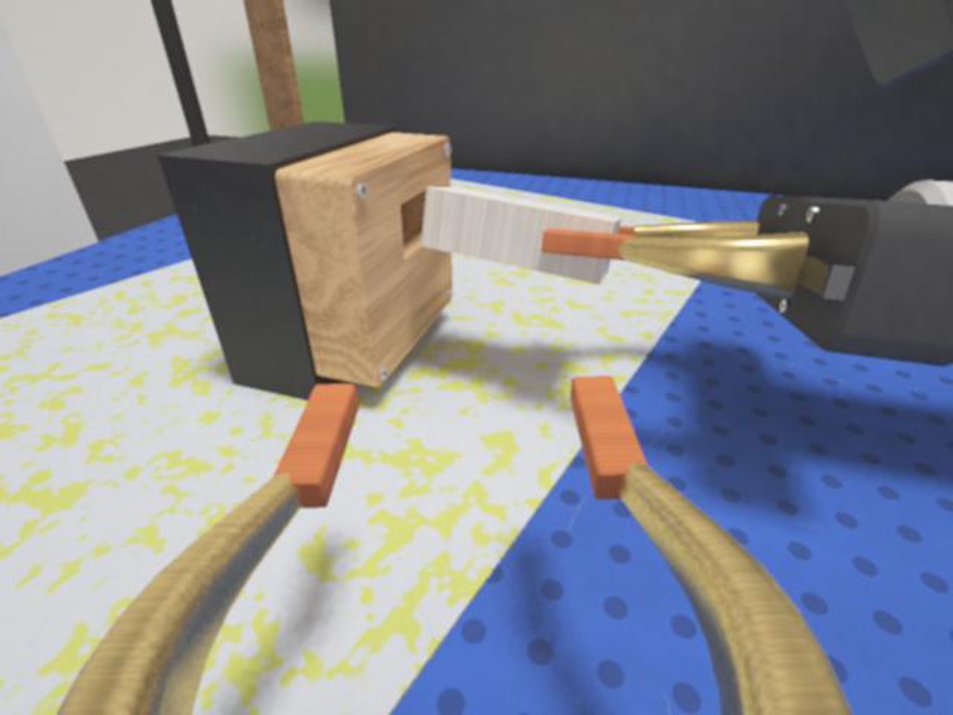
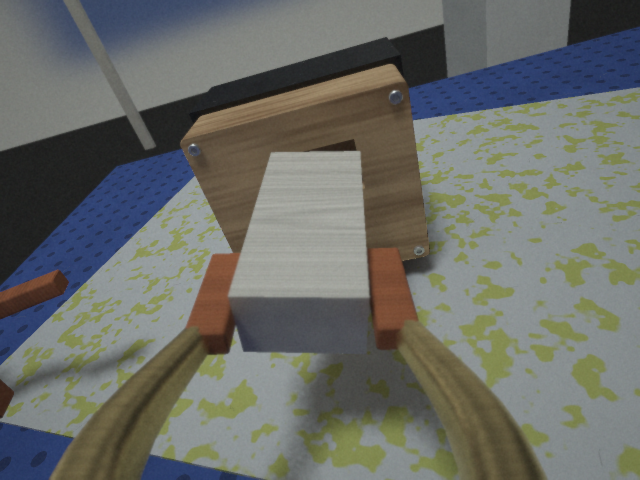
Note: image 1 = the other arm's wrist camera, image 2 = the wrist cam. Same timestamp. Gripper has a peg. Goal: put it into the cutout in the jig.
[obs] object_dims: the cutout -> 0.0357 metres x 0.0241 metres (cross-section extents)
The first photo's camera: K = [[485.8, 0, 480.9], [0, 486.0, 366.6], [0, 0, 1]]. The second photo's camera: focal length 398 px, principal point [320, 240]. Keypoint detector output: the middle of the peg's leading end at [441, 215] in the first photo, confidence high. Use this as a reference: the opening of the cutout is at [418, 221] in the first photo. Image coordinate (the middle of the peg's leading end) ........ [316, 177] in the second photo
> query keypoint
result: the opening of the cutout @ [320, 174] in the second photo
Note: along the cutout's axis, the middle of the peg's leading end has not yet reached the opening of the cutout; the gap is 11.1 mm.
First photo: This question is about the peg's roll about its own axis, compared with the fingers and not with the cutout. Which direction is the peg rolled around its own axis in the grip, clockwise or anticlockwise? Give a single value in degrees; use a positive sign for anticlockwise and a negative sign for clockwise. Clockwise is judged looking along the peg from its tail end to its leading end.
0
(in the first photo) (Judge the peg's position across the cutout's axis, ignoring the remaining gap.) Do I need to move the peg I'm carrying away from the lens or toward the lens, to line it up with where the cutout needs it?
I need to move it away from the lens.
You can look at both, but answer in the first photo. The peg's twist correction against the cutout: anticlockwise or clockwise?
The twist correction is anticlockwise.
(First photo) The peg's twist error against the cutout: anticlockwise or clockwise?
The twist error is clockwise.
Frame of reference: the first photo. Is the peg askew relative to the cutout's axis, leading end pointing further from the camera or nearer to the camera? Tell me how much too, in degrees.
further, 2°
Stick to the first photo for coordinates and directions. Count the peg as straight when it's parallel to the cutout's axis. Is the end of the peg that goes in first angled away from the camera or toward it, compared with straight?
away
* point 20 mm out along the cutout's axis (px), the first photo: [460, 226]
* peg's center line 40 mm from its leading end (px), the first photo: [526, 232]
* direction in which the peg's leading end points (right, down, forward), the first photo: [-0.93, -0.26, 0.25]
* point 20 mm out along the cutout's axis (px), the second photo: [319, 196]
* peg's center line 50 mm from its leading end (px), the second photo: [308, 259]
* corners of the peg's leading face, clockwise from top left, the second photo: [271, 152], [360, 151], [358, 201], [277, 201]
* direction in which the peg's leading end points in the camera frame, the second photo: [0.05, -0.64, 0.77]
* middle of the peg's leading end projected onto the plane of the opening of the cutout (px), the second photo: [317, 166]
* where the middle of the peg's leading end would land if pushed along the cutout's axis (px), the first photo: [418, 212]
